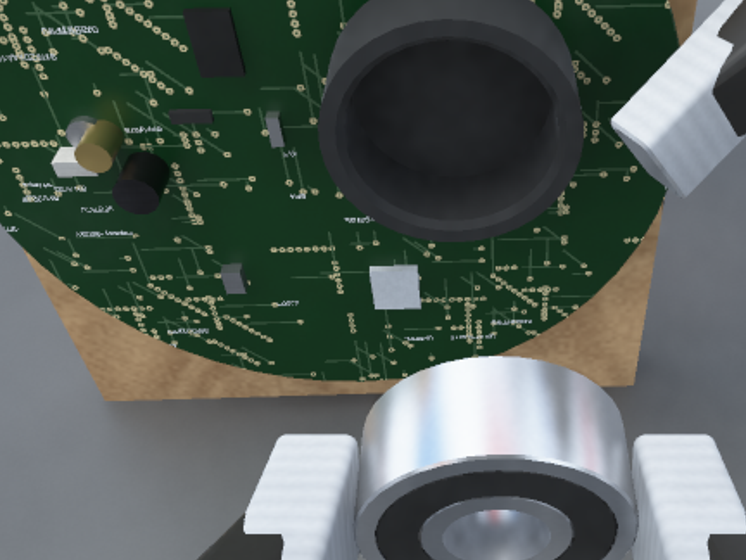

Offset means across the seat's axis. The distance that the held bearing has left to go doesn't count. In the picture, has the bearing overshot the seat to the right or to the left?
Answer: It has overshot to the right.
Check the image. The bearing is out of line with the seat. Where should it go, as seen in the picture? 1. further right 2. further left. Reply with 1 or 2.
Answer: 2
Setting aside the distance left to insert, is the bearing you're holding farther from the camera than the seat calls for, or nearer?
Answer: Farther
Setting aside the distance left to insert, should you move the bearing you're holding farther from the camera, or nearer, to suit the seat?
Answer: Nearer
